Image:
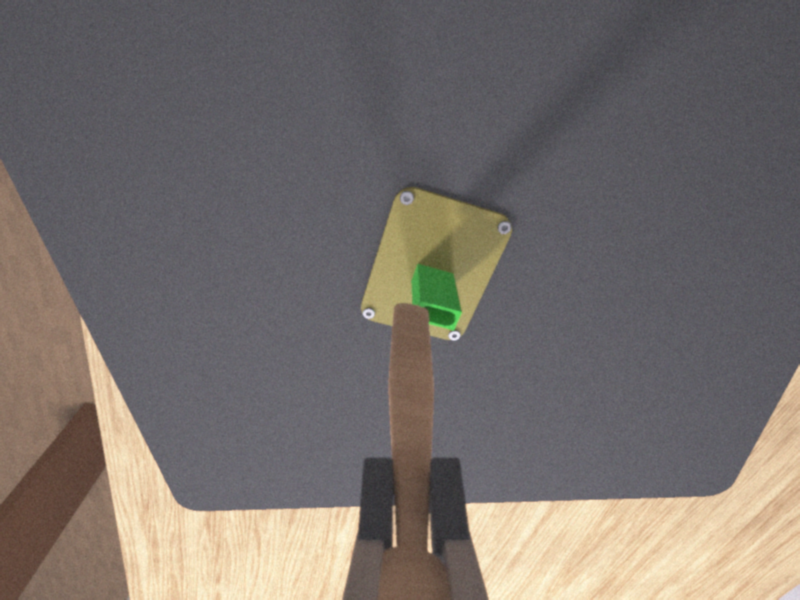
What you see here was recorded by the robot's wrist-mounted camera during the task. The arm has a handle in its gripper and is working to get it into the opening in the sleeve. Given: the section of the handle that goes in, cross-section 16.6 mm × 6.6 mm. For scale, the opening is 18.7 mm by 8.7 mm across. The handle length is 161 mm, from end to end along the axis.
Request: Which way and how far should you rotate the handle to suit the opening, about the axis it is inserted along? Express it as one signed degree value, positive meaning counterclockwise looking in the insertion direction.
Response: -4°
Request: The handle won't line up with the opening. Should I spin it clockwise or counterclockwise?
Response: Spin it 4° clockwise.
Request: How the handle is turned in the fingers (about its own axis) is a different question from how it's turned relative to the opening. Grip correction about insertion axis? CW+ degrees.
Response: -13°
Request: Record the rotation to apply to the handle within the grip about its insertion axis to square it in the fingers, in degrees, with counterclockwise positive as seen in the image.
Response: +13°
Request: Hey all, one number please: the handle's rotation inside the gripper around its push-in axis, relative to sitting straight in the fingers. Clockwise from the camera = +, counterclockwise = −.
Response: 13°
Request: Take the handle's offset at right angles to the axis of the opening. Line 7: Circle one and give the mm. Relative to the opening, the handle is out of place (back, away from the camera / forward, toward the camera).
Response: Forward, toward the camera, 7.1 mm
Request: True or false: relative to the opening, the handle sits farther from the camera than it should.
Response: False
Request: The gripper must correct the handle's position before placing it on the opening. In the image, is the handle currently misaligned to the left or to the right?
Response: To the left
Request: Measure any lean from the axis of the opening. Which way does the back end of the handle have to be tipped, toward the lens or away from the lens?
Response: Away from the lens
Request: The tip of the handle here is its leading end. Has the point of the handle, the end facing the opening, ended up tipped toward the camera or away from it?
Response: Away from it
